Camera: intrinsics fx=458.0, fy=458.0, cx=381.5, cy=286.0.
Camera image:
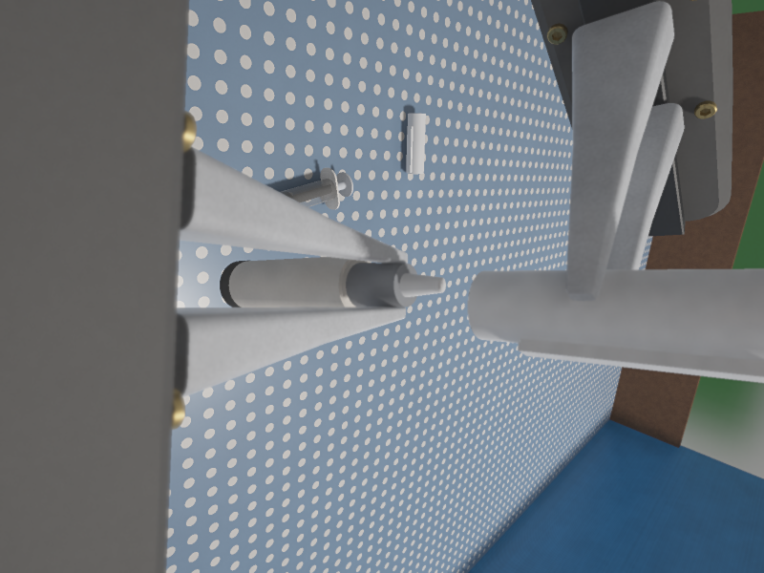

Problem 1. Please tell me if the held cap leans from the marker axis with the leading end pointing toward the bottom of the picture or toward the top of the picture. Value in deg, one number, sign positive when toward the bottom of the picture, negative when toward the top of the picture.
-0.8
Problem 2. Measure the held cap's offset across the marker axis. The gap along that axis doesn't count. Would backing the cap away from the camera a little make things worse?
No
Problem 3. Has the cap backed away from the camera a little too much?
No
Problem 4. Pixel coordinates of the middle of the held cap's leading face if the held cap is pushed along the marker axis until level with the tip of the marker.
[439, 303]
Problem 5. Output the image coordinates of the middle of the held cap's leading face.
[483, 305]
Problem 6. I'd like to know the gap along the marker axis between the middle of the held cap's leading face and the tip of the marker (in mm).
11.9 mm
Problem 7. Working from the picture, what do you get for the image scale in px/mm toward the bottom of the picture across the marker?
4.0
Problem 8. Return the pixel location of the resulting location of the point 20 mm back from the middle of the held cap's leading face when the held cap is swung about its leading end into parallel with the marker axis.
[573, 307]
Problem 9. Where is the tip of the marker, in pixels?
[441, 285]
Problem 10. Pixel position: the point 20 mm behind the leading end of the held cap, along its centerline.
[573, 309]
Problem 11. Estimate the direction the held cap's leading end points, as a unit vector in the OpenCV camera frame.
[-0.78, -0.02, 0.63]
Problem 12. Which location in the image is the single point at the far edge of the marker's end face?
[445, 285]
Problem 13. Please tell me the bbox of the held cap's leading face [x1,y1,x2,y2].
[466, 270, 498, 339]
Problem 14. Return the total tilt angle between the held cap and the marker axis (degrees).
1.0 degrees
